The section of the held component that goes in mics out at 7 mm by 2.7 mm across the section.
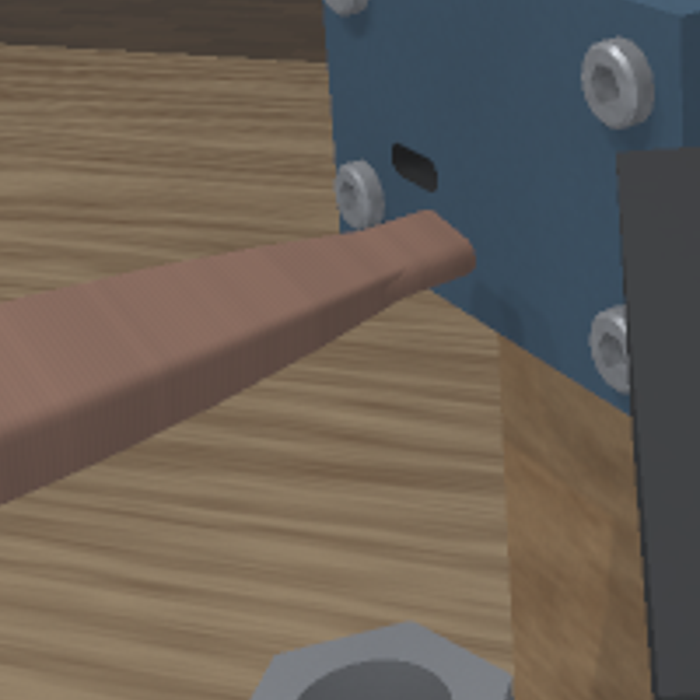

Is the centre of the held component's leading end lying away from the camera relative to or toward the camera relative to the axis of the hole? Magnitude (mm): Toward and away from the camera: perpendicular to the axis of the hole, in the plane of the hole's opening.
toward, 10.9 mm
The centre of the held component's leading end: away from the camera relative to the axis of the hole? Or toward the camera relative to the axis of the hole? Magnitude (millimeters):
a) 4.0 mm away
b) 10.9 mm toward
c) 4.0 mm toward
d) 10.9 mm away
b
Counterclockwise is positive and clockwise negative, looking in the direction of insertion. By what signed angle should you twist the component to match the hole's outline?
+10.6°
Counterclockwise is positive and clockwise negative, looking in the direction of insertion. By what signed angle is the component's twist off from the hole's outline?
-10.6°
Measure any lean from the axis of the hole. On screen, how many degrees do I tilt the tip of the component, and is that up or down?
1.6°, down
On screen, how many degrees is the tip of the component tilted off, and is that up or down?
1.6°, up
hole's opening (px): (414, 167)
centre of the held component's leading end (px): (449, 240)
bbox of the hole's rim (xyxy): [391, 142, 437, 192]
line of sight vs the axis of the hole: 62.4°
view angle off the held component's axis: 61.5°
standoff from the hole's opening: 4.5 mm
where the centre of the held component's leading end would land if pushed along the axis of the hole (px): (501, 224)
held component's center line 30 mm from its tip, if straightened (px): (36, 370)
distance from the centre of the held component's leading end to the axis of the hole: 12.4 mm
